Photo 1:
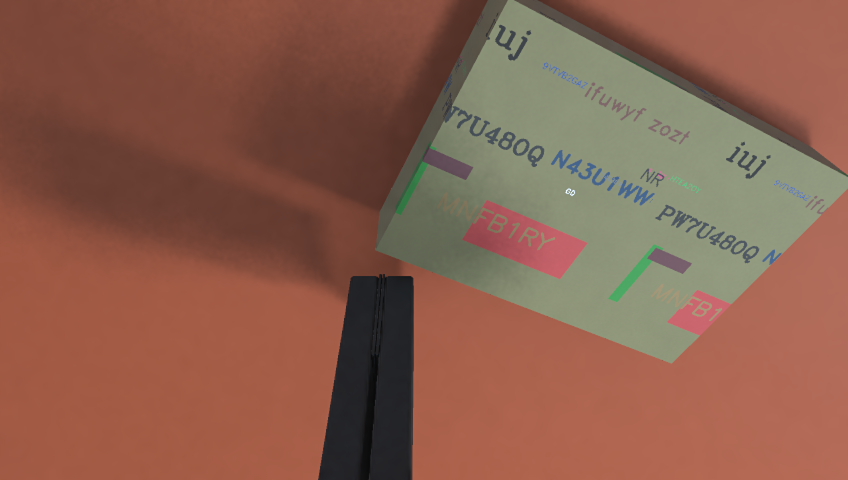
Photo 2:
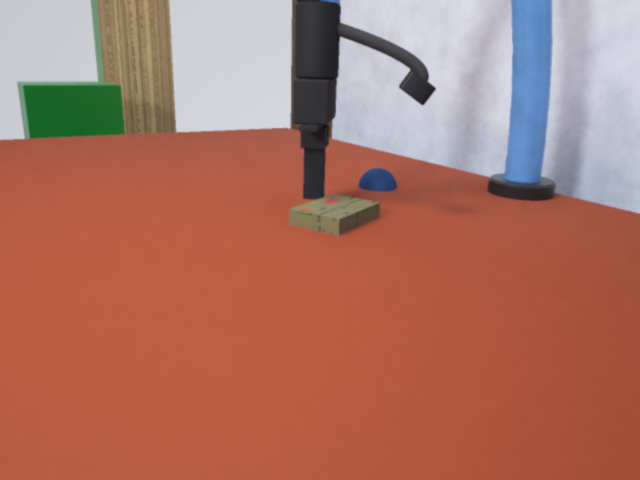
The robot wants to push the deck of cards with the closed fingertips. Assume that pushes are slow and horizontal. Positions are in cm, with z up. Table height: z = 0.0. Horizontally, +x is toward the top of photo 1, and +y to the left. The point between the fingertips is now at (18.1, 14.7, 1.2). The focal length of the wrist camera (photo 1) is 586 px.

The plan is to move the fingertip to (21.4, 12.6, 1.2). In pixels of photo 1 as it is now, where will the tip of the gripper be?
(468, 205)

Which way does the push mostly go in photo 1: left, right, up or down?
up

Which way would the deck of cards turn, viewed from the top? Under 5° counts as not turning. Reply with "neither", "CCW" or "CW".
CW

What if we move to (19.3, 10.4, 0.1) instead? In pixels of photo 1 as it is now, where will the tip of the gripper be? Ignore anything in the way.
(541, 248)

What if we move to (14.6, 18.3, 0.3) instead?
(275, 374)

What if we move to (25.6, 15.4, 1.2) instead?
(334, 22)
